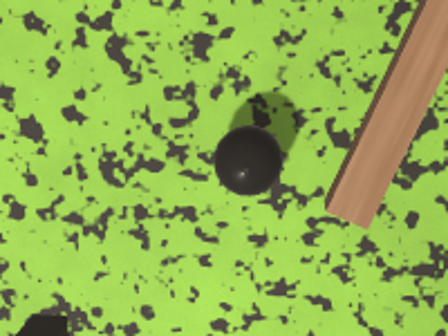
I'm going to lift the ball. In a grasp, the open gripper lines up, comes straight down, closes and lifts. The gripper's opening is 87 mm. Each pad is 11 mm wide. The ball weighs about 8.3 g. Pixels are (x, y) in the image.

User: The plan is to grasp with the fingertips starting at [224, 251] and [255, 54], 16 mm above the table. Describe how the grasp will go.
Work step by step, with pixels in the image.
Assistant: Way in: clear.
The fingers overlap it by 13 mm from their tips.
Width at the pads: 29 mm
Once gripped, the pads press on it about 10° from head-on.
Weight: about 8.3 g
Center of mass: [248, 160], 4 mm horizontally from the middle of where it's gripped
The pads can hold that.
Answer: It's held firmly, and lifts cleanly.
